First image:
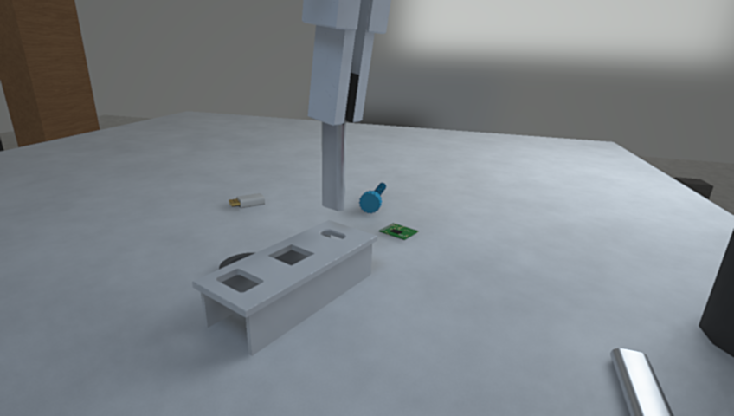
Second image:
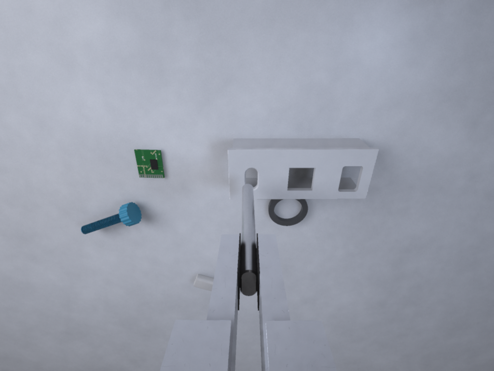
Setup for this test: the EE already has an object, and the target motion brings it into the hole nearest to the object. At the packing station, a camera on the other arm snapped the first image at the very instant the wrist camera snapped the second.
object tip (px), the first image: (333,207)
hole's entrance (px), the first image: (332,234)
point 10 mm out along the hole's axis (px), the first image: (332,222)
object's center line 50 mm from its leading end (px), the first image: (333,142)
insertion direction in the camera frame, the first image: [-0.04, 0.93, 0.36]
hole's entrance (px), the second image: (251,179)
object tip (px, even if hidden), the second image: (247,193)
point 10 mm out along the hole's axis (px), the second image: (252,185)
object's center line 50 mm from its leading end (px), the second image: (248,233)
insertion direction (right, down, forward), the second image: [0.00, -0.49, 0.87]
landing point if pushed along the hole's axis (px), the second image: (247,181)
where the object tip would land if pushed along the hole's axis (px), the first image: (333,231)
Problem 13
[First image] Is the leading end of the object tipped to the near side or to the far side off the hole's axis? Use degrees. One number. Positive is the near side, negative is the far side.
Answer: 0
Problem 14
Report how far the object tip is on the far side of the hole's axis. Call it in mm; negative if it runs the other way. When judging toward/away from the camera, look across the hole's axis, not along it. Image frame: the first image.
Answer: 4
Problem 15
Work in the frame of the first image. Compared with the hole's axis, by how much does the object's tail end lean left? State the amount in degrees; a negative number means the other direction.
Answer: 0
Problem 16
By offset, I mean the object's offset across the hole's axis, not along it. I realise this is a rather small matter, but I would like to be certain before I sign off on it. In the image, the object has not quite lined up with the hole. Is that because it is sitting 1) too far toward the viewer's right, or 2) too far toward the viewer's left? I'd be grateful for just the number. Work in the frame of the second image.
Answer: 2
